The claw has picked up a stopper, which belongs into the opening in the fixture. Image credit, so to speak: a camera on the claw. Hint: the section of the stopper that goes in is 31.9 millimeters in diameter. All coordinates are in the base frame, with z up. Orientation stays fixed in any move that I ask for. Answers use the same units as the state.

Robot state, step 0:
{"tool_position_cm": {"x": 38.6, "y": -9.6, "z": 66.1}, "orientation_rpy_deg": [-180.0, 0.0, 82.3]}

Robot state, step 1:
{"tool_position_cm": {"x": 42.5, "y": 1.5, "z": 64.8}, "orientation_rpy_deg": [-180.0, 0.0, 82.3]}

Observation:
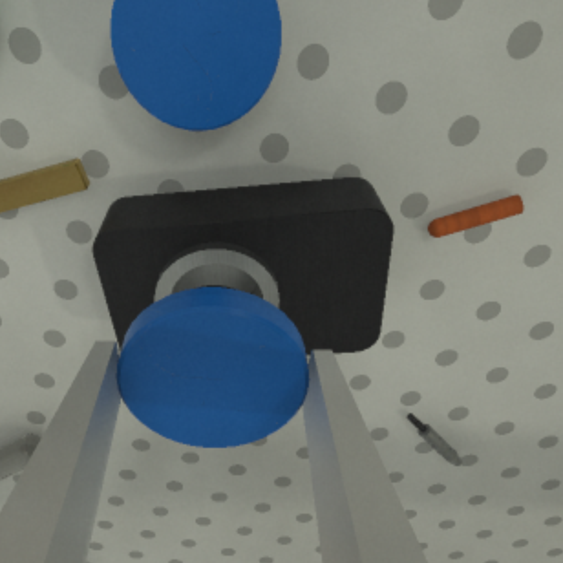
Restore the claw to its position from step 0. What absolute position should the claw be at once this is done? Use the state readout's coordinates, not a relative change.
{"x": 38.6, "y": -9.6, "z": 66.1}
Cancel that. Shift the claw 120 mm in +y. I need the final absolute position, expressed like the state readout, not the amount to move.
{"x": 42.5, "y": 13.5, "z": 64.8}
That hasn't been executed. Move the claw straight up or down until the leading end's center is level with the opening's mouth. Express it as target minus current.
{"x": 0.0, "y": 0.0, "z": -3.6}
